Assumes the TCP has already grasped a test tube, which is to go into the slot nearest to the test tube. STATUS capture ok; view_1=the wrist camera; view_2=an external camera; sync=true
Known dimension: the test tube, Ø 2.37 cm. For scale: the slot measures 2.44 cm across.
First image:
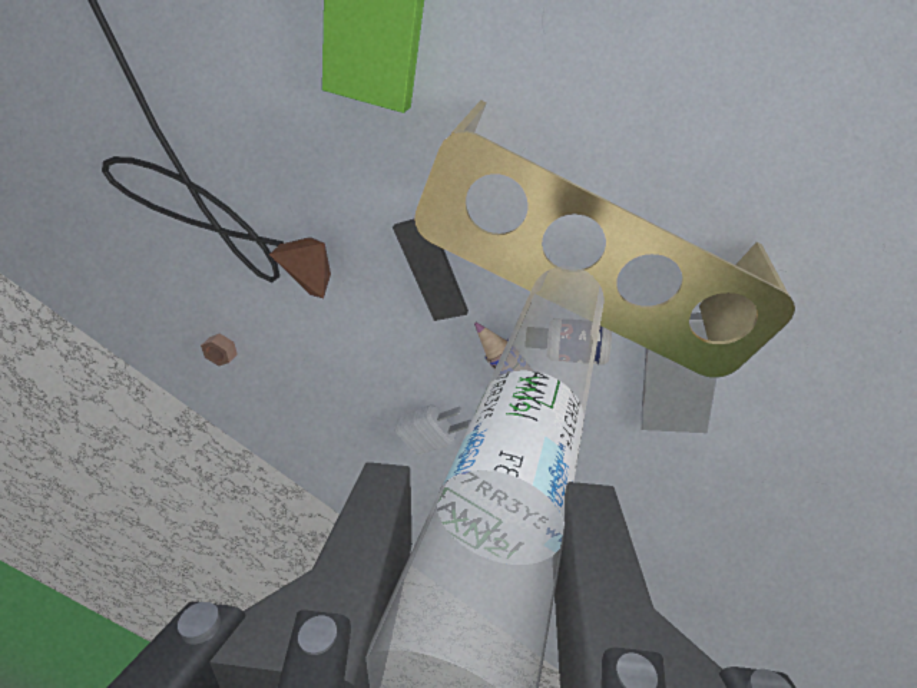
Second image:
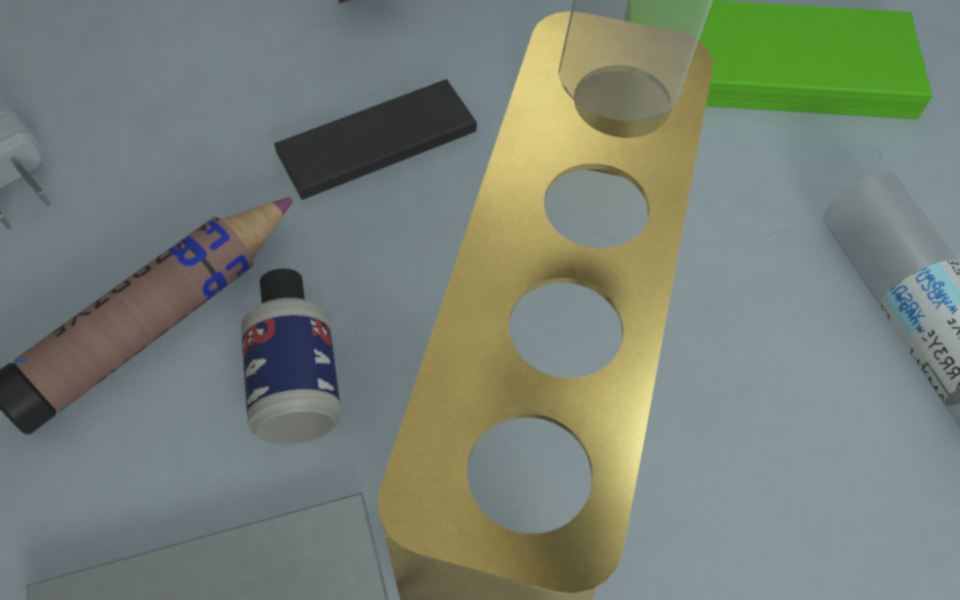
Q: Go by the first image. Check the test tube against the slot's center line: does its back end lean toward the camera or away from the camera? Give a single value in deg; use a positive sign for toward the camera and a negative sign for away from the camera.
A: 6
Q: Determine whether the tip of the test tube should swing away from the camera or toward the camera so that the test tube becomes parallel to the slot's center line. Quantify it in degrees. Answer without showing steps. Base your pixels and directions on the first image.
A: Toward, 6°
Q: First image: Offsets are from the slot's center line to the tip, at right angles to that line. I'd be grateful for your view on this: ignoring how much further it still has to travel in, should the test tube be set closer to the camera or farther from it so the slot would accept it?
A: closer
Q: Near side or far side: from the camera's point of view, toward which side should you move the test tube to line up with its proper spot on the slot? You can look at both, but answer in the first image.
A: Near side
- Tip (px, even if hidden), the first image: [566, 298]
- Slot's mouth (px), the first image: [573, 244]
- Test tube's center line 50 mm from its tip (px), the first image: [540, 383]
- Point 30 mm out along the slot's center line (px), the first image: [568, 282]
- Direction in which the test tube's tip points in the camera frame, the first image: [0.30, -0.50, 0.81]
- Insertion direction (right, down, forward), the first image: [0.22, -0.59, 0.78]
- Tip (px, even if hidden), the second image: [617, 82]
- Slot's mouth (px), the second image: [596, 204]
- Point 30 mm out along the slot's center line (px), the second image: [615, 114]
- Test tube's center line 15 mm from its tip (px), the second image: [636, 17]
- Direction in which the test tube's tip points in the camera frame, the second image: [-0.10, 0.59, 0.80]
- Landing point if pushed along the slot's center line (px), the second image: [592, 205]
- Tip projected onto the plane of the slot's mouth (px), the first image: [573, 246]
